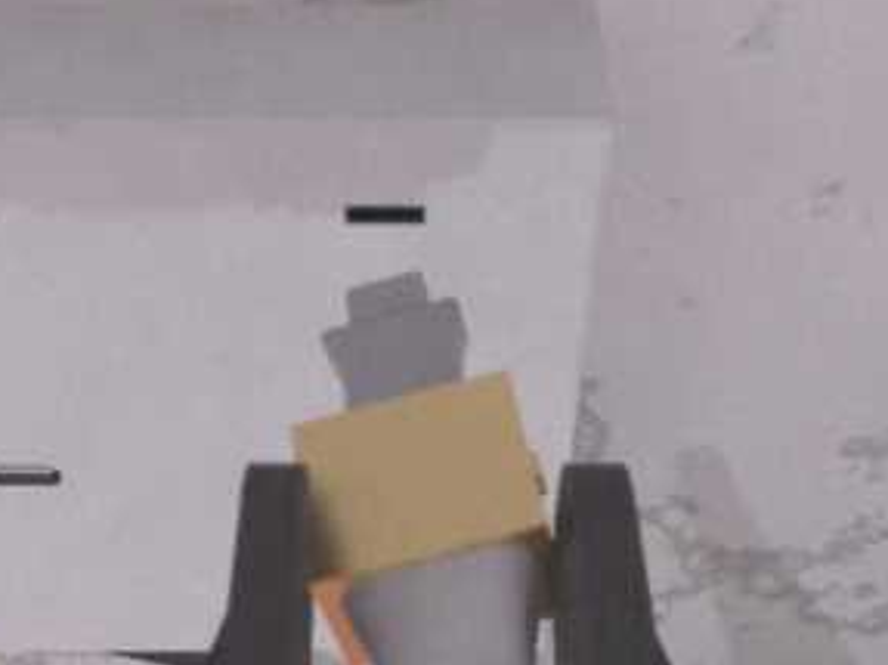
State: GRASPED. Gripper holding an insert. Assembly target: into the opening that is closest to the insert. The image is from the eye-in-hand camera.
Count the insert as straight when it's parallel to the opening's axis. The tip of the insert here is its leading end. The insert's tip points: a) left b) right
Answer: a

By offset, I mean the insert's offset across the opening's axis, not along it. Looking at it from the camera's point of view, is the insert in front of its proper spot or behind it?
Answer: behind

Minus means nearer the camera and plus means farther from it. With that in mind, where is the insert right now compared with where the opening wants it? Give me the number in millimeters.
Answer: +1.3 mm

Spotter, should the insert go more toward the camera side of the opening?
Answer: Yes

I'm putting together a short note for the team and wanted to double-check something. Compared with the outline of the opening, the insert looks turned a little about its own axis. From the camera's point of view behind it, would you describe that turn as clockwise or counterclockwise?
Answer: Counterclockwise

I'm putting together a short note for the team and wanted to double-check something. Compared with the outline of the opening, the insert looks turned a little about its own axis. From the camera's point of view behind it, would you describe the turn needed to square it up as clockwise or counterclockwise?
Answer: Clockwise

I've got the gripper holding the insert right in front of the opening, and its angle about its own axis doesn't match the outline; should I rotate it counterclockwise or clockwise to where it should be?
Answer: Rotate it 13° clockwise.

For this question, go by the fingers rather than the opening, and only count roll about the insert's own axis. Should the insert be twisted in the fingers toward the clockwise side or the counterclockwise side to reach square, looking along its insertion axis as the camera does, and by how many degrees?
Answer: the clockwise side, 13 degrees

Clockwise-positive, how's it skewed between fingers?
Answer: -13°

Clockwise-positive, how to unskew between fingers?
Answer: +13°
